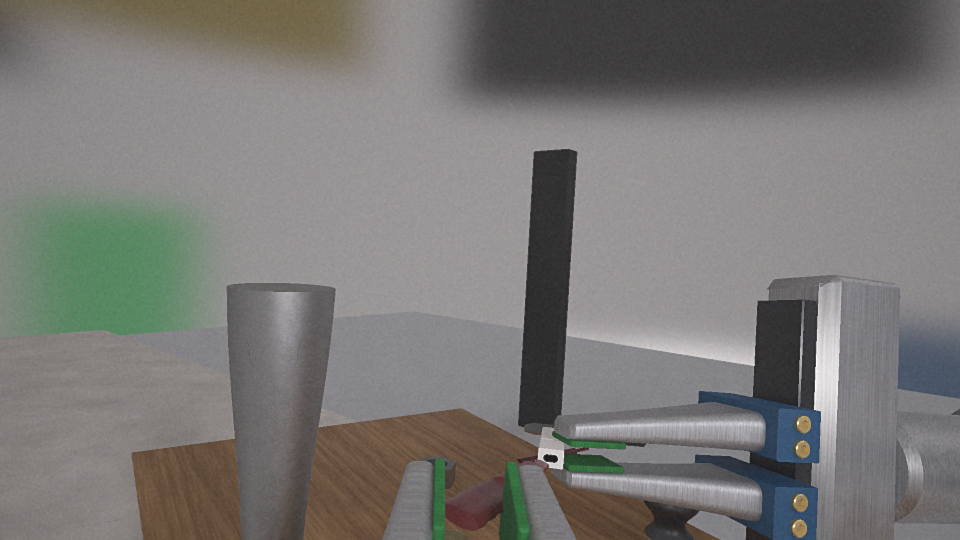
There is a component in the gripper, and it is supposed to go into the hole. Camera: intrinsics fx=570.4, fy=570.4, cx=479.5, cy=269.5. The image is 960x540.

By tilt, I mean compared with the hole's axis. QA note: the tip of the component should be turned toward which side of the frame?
Left
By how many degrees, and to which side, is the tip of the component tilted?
10° to the right
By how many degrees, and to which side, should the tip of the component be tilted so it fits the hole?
10° to the left
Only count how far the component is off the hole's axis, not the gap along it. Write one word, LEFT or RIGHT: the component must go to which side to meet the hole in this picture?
RIGHT
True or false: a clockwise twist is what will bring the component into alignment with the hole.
False
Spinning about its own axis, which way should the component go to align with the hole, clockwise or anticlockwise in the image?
It should go anticlockwise.
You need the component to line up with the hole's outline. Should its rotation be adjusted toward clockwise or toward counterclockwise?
It should be adjusted toward counterclockwise.
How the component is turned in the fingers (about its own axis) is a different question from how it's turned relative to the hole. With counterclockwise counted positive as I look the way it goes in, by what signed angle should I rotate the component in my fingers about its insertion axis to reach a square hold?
21°
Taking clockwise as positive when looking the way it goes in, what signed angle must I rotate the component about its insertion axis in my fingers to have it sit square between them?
-21°
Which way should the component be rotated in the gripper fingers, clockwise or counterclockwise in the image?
Counterclockwise
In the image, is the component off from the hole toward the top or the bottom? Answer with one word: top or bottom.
top
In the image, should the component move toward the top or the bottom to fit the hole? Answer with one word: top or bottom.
bottom
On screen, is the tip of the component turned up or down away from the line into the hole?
down
